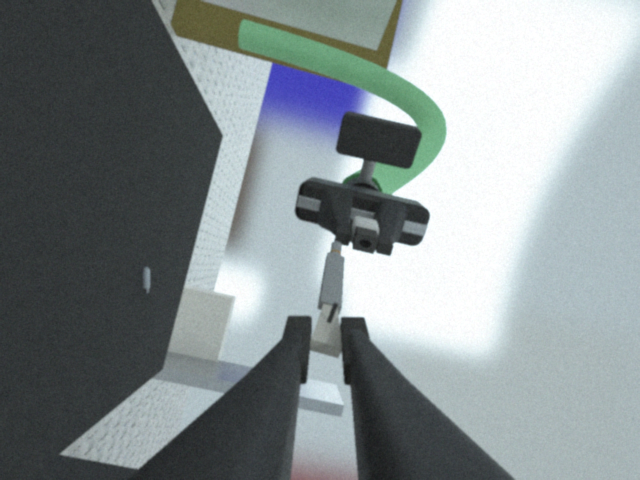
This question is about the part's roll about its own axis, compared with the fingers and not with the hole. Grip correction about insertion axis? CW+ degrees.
-15°
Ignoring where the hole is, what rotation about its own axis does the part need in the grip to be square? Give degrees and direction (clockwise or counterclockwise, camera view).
15° counterclockwise
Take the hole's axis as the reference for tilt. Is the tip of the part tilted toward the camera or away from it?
toward
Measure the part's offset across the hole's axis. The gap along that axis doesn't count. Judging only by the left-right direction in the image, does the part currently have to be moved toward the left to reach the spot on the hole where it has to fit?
No
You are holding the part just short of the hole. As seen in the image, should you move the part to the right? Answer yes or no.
Yes
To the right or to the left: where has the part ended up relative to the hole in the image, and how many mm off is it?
To the left, 16 mm
